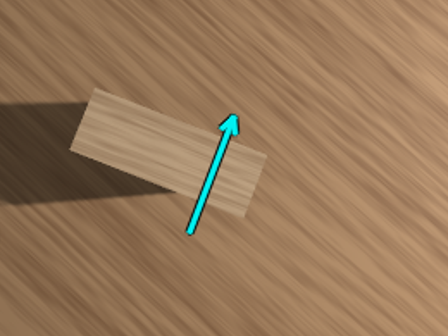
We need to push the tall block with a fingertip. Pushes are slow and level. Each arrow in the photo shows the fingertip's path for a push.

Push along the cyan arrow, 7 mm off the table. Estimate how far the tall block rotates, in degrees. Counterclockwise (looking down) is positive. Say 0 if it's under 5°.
52
